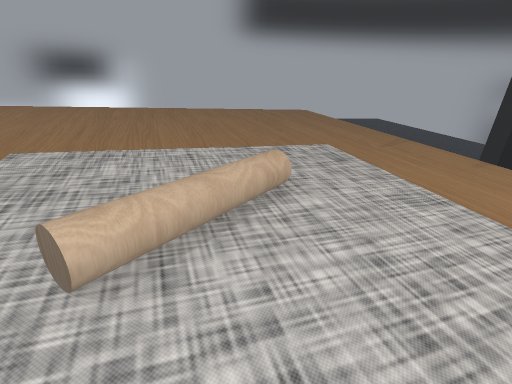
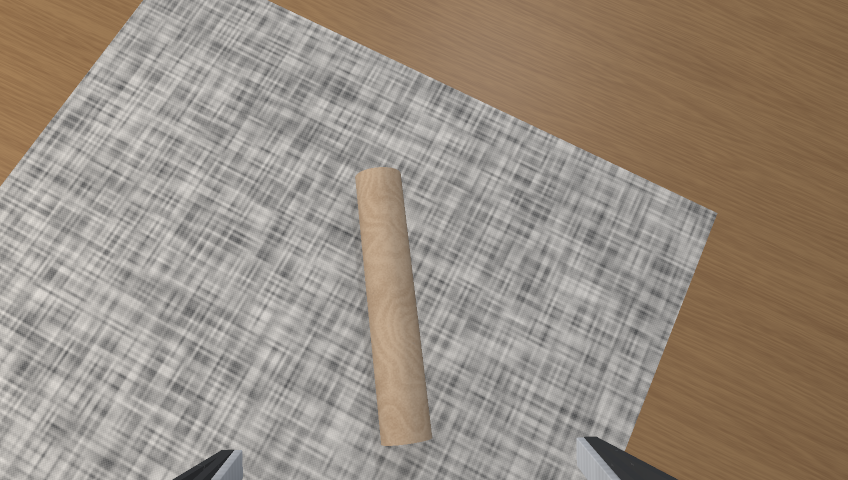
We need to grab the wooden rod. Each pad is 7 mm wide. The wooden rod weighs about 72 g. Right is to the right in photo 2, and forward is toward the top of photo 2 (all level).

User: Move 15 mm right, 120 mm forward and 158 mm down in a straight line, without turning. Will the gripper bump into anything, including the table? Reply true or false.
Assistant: false
